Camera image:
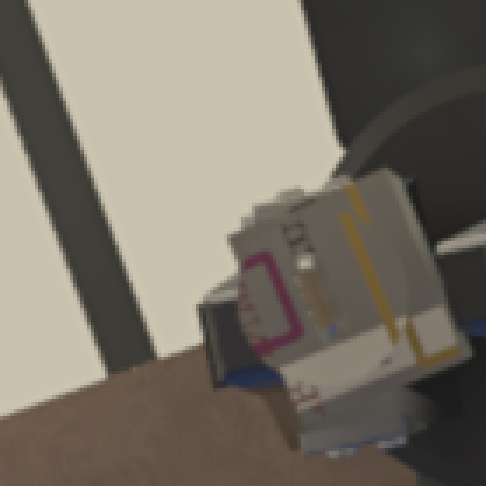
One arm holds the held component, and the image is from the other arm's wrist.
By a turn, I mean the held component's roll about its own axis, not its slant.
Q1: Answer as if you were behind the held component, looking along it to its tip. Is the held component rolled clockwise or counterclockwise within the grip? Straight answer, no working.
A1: clockwise
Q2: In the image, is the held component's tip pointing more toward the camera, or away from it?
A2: toward
